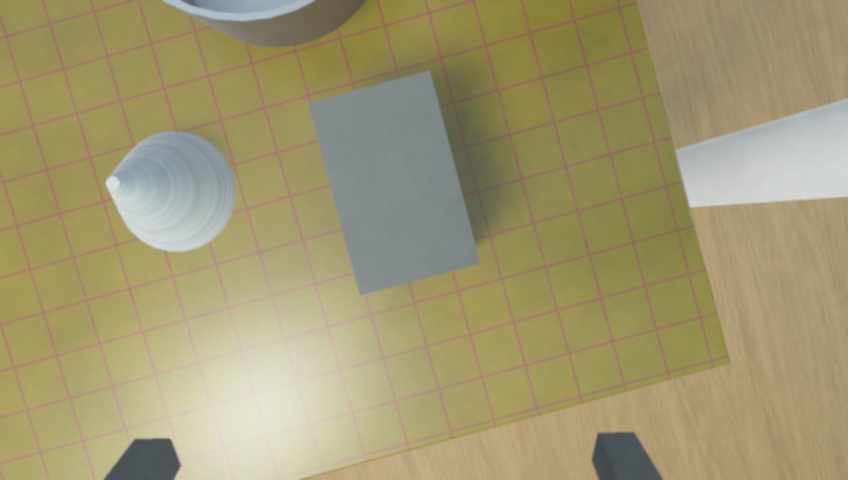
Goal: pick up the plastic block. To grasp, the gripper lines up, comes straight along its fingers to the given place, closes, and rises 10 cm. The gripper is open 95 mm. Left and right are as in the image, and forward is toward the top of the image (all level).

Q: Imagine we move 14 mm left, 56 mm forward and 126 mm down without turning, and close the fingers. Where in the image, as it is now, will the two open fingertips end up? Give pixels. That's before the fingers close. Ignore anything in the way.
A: (283, 215) and (474, 212)

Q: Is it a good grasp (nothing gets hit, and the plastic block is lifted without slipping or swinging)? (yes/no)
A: yes

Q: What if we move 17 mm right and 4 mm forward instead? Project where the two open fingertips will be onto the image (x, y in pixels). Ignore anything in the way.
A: (252, 433) and (671, 428)
